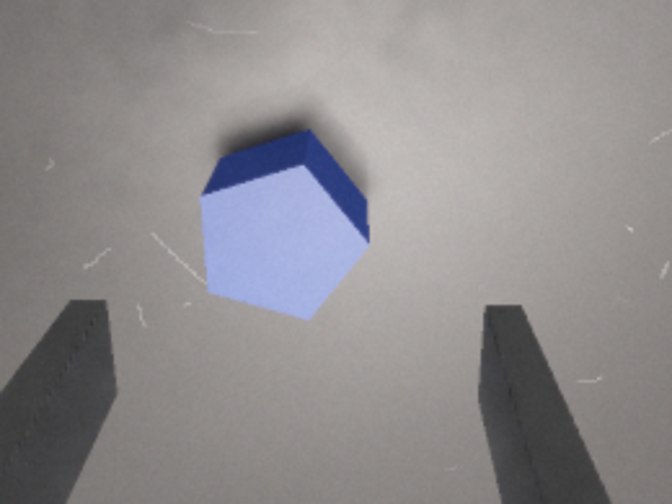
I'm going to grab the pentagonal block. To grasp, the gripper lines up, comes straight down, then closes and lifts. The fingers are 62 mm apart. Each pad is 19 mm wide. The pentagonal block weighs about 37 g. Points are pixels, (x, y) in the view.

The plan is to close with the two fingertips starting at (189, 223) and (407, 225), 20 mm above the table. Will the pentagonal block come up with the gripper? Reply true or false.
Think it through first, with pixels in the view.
Way in: clear.
The fingers overlap it by 7 mm from their tips.
Width at the pads: 45 mm
Once gripped, the pads press on it head-on.
Weight: about 37 g
Center of mass: (283, 221), 3 mm horizontally from the middle of where it's gripped
The pads can hold that.
Answer: true
